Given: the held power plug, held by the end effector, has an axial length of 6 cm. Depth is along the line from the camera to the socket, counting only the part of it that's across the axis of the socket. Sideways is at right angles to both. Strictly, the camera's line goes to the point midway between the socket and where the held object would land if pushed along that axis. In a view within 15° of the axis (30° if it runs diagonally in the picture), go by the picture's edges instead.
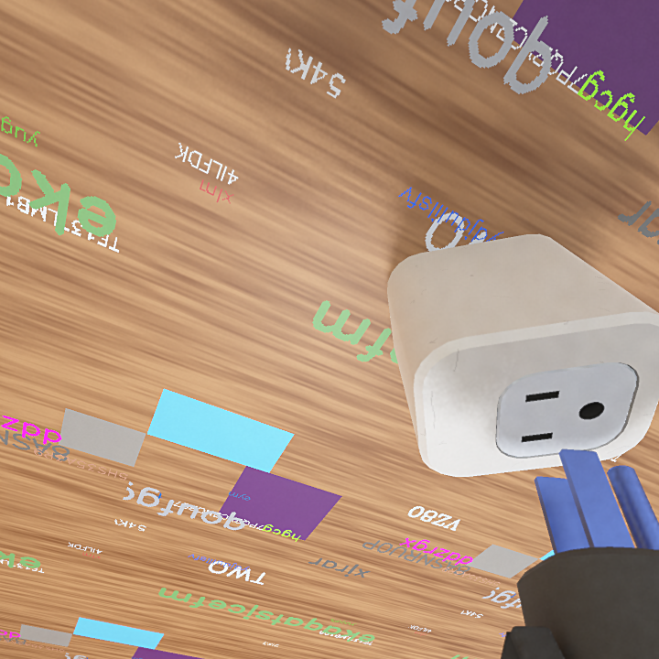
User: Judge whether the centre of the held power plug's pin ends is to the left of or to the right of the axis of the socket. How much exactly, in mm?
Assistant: 1.8 mm left
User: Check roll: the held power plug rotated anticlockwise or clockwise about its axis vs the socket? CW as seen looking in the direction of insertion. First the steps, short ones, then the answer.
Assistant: Across its tip, its midline runs from (546, 464) to (631, 470)
Matched to the socket, that would run from (544, 467) to (635, 467)
So it's rolled about 11° clockwise
Final answer: clockwise
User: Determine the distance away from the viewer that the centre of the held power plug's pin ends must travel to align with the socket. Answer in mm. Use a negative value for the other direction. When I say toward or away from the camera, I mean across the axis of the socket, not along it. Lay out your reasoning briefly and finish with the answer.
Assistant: Tip at (588, 467), socket at (563, 414)
Gap along the axis ≈ 11.2 mm
Pushed straight in, it lands at (561, 425)
Its miss has a component of 9.3 px away from the viewer
Scale that way ≈ 3.07 px/mm
Offset = 9.3 / 3.07 = 3.0 mm
Final answer: -3.0
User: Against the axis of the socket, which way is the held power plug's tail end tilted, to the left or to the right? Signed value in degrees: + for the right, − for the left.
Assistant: -13
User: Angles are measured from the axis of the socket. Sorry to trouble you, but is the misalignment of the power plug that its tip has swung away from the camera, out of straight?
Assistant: No
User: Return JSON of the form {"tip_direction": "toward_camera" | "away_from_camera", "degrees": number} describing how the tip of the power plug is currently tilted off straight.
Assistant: {"tip_direction": "toward_camera", "degrees": 9}
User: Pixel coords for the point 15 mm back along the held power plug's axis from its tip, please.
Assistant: (620, 550)
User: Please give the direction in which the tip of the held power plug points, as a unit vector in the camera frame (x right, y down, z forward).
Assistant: [0.08, -0.73, 0.68]
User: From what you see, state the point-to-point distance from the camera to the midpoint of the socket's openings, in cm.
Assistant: 10.3 cm
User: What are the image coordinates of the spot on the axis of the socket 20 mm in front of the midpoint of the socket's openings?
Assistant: (620, 495)
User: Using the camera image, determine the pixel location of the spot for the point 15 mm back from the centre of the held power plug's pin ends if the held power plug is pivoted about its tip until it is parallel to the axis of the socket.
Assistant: (638, 540)
